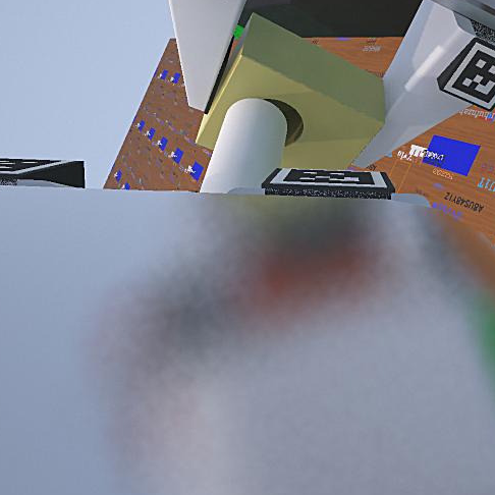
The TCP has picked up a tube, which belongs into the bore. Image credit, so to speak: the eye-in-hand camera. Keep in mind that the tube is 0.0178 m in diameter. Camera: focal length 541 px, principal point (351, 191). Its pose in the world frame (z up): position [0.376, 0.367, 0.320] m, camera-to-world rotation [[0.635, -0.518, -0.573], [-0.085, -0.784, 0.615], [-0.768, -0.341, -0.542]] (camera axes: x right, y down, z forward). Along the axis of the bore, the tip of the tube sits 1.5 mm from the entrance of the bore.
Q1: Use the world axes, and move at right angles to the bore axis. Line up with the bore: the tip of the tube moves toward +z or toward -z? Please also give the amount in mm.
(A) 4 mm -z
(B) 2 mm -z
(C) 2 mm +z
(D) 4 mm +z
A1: A
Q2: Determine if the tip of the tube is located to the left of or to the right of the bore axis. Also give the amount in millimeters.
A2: 4 mm left
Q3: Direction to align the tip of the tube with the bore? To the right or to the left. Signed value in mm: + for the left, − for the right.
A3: -4
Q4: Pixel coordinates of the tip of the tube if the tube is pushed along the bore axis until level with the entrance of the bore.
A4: (256, 121)
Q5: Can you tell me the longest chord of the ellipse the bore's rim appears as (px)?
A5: 65
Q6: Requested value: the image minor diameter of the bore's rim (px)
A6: 48
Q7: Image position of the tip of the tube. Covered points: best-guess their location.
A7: (256, 125)
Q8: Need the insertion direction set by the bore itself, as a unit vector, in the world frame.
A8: [0.00, 0.99, -0.13]
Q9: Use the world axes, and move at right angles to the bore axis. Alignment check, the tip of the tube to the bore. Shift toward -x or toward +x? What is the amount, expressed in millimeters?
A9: 2 mm +x
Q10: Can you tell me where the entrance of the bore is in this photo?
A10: (271, 124)
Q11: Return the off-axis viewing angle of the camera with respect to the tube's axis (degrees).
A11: 35.2
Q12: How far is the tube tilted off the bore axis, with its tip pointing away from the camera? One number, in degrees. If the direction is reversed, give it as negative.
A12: +6.3
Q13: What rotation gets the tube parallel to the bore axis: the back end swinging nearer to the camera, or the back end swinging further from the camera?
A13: further
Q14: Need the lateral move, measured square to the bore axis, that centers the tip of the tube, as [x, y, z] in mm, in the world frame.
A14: [1.8, -0.5, -3.8]
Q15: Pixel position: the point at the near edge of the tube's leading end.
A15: (261, 99)
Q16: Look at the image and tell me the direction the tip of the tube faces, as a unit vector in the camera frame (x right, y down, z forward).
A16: [0.01, -0.65, 0.76]
